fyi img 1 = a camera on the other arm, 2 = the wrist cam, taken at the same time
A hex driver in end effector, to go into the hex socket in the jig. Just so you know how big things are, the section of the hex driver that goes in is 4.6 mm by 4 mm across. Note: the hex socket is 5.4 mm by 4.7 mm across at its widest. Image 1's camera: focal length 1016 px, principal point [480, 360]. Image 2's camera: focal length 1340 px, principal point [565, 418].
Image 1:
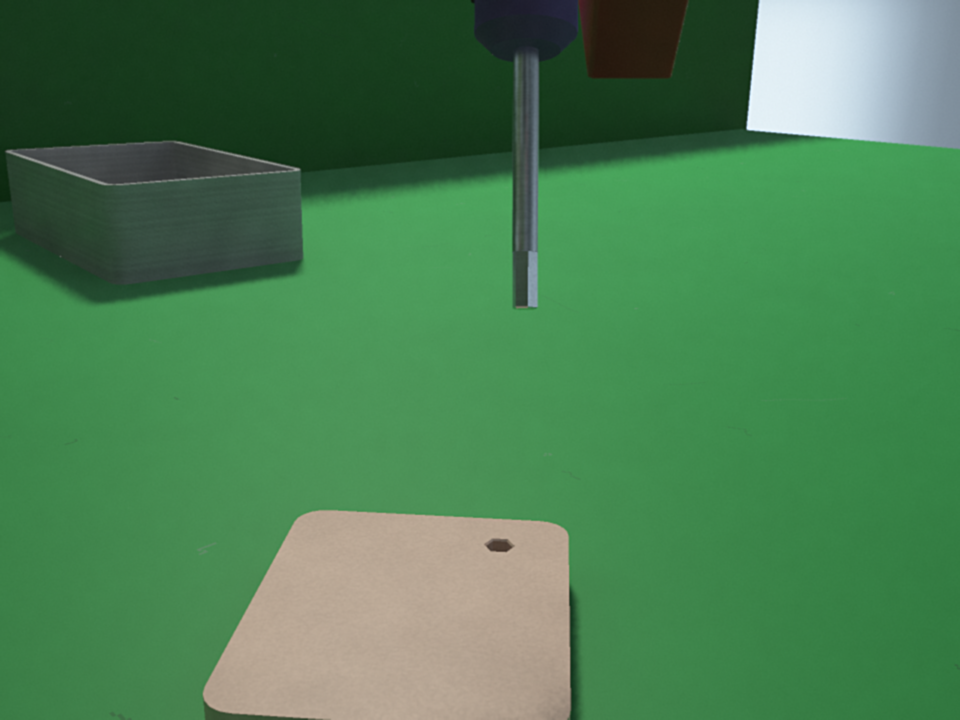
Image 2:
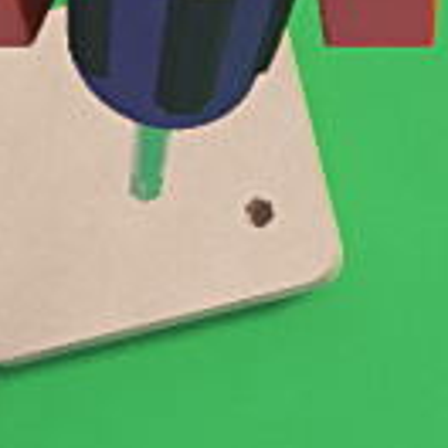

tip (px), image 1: [524, 309]
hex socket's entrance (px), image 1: [499, 545]
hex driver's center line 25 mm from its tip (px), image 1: [525, 168]
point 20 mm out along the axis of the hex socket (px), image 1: [501, 451]
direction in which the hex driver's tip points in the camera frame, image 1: [-0.01, 1.00, -0.05]
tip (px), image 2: [144, 187]
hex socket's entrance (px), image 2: [258, 213]
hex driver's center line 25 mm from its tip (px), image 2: [154, 123]
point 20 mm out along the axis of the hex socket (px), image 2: [228, 192]
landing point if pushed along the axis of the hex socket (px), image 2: [235, 240]
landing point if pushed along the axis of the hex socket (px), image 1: [516, 558]

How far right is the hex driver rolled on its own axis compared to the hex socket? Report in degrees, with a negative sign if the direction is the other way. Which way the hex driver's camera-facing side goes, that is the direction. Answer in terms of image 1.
-14

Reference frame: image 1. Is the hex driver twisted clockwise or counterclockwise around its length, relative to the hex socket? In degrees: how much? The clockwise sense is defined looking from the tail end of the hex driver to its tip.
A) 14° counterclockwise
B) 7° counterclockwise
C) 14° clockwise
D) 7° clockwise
C

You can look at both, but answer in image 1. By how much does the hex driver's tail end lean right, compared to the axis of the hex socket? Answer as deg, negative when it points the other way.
-1

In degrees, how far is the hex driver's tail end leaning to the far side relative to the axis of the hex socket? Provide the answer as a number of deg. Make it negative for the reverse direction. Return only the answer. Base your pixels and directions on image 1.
21

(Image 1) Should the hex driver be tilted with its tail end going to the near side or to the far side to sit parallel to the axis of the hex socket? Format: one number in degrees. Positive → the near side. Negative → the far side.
21

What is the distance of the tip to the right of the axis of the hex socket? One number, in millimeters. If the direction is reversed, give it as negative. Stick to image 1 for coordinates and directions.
3

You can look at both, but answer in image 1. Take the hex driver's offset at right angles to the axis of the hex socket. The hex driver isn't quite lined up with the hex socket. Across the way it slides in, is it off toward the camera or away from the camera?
toward

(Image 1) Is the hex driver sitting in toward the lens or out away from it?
in

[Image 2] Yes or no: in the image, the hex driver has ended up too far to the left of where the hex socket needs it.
Yes
